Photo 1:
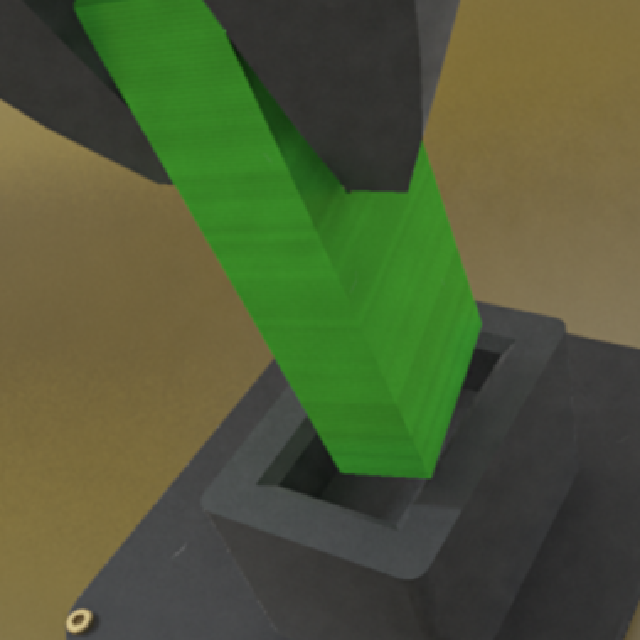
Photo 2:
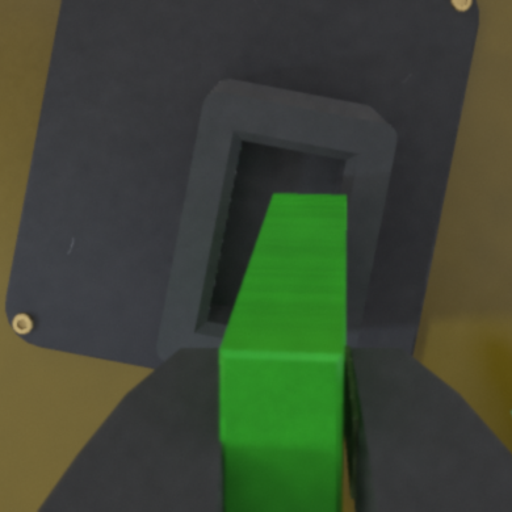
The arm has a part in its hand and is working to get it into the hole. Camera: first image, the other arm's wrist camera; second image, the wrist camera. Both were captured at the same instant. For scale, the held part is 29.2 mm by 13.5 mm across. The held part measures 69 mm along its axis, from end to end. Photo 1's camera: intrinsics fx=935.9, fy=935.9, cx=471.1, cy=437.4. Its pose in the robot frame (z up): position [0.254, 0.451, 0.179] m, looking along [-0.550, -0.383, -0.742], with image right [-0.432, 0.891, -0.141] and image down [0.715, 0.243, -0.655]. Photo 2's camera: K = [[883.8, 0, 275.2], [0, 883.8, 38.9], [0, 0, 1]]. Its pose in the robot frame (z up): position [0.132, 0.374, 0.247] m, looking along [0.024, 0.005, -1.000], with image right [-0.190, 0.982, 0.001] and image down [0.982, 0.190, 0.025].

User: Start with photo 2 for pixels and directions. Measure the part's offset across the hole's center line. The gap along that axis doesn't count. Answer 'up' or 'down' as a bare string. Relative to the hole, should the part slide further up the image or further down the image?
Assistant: up
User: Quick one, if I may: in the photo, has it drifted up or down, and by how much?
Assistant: Down, 3.2 mm
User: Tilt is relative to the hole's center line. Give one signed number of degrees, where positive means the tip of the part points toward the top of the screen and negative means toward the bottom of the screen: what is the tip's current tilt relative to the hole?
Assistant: 3
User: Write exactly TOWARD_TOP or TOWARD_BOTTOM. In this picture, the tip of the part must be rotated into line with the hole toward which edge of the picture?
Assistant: TOWARD_BOTTOM
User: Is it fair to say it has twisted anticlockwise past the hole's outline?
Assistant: Yes
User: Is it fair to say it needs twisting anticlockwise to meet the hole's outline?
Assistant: No
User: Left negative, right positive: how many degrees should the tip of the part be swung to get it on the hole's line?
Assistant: -5°
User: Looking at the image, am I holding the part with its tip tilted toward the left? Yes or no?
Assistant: No
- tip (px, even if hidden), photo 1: (415, 397)
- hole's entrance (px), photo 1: (392, 408)
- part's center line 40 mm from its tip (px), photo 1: (317, 171)
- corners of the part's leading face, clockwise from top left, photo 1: (404, 329), (478, 329), (428, 477), (348, 471)
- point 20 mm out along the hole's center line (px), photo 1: (363, 311)
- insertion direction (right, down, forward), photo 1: [0.14, 0.66, 0.74]
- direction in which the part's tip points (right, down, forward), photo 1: [0.24, 0.62, 0.75]
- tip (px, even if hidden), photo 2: (309, 269)
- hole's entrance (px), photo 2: (276, 243)
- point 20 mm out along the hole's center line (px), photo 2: (276, 273)
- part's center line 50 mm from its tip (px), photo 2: (291, 399)
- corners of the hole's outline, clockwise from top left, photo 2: (241, 141), (347, 162), (311, 345), (206, 324)
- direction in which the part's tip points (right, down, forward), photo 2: [0.09, -0.08, 0.99]
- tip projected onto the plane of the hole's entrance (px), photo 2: (308, 260)
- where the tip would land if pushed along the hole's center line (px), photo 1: (423, 428)
